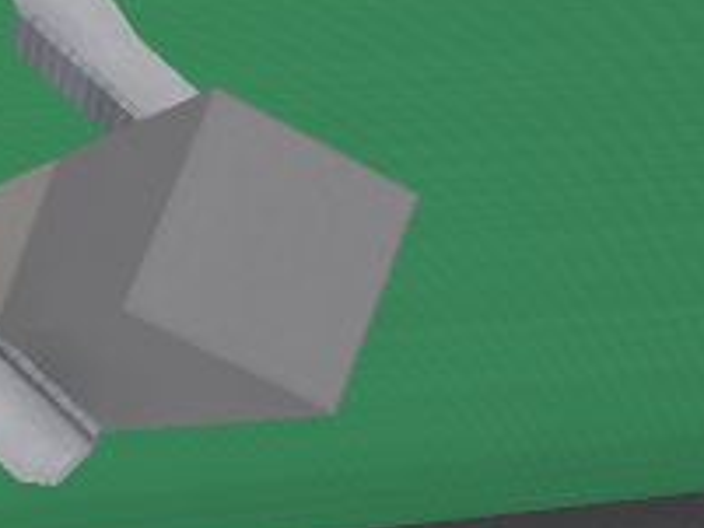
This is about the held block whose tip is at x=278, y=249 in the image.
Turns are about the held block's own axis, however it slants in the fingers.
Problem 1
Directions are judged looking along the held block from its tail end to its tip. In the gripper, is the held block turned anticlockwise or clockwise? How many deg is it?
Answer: 23 degrees clockwise
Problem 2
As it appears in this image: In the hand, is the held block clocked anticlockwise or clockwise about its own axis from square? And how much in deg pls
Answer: 23 degrees anticlockwise
